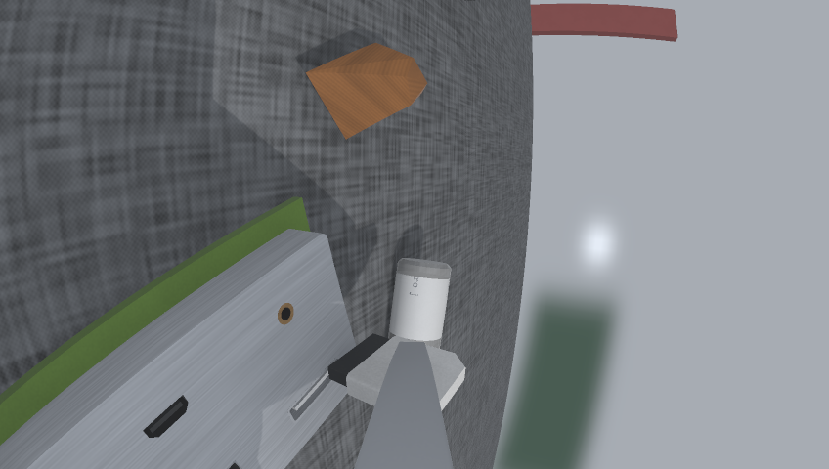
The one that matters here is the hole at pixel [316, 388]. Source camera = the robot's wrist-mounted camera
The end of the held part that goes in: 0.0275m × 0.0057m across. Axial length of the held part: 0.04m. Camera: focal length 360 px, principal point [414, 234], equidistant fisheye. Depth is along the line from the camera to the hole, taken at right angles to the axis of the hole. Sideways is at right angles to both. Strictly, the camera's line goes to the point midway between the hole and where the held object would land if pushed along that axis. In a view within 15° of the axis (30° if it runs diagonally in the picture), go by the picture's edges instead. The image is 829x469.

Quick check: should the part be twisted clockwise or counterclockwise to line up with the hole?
counterclockwise

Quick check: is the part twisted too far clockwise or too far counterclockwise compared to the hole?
clockwise

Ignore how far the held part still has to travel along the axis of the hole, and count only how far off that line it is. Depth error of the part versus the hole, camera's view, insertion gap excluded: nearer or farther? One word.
farther

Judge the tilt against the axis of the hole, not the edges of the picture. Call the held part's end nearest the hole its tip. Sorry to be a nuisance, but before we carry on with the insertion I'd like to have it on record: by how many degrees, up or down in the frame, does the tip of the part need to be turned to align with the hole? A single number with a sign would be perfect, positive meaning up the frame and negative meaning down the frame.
-2°

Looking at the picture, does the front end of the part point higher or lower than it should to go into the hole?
higher

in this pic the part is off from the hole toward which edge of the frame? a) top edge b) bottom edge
a
